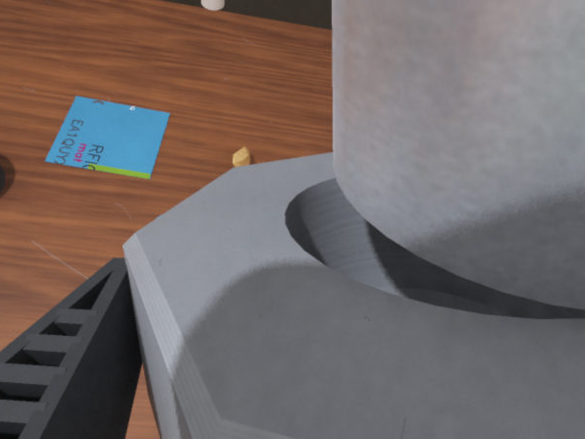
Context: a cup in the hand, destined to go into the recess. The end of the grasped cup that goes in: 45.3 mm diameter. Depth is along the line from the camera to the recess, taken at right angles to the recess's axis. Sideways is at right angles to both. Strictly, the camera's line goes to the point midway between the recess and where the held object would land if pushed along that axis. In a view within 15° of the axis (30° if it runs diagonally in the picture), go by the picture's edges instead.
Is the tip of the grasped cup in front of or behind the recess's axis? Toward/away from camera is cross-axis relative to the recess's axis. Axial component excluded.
In front
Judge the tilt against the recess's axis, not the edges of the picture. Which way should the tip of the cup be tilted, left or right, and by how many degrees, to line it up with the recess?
Right, 10 degrees
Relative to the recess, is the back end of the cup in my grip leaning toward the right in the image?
Yes
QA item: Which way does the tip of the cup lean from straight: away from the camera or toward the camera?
The tip leans 11° away from the camera.
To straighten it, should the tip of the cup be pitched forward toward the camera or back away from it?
The tip should be pitched forward toward the camera.
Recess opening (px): (452, 215)
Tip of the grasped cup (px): (503, 178)
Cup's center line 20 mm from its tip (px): (571, 16)
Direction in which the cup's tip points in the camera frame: [-0.03, 0.82, 0.57]
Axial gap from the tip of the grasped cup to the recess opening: 6.7 mm
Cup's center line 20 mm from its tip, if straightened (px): (533, 14)
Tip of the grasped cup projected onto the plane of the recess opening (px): (494, 224)
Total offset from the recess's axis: 5.7 mm
